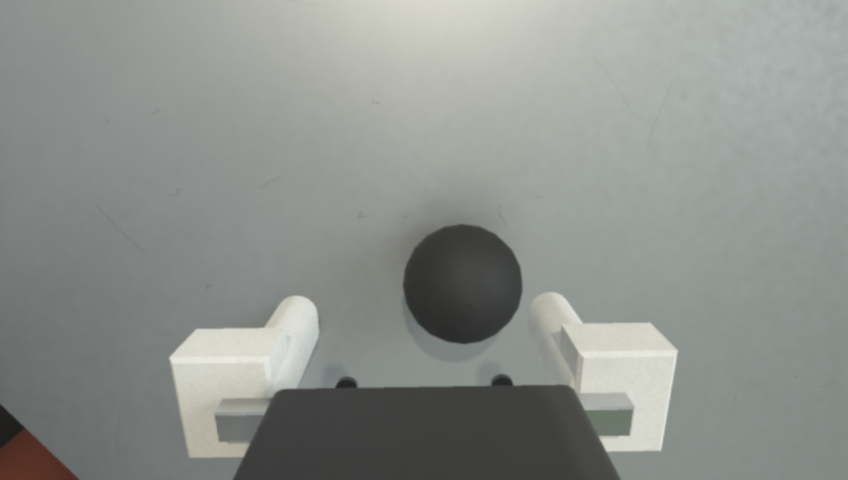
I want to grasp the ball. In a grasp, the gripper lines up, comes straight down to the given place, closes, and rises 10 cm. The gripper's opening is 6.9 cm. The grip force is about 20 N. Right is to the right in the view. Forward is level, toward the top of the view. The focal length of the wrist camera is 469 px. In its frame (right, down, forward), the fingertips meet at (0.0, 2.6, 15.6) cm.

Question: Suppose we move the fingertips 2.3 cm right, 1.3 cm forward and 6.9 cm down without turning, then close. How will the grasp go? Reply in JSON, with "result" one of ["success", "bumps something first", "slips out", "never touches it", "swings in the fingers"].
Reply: {"result": "never touches it"}

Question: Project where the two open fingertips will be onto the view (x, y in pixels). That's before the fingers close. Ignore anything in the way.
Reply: (397, 226) and (546, 224)

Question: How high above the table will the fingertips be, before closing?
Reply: 4.5 cm

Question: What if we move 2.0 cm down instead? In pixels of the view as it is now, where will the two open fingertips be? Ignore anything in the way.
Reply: (330, 294) and (515, 292)

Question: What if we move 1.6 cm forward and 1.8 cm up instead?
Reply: (302, 297) and (545, 294)

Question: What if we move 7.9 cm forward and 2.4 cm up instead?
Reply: (275, 59) and (571, 55)

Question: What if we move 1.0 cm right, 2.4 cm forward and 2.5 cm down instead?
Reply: (357, 229) and (544, 226)

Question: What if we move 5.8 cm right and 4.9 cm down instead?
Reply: (477, 267) and (636, 265)

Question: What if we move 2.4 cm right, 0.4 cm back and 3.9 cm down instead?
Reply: (398, 284) and (565, 281)

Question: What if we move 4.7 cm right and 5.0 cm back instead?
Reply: (459, 443) and (648, 440)
